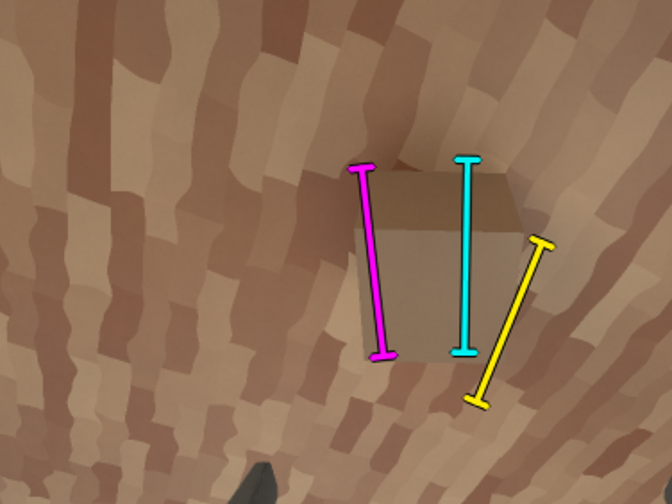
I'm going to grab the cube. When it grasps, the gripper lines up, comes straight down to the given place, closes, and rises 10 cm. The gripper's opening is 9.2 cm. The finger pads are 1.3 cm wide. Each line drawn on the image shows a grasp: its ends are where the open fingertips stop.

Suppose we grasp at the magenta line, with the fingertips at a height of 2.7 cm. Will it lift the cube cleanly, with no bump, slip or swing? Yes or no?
Yes
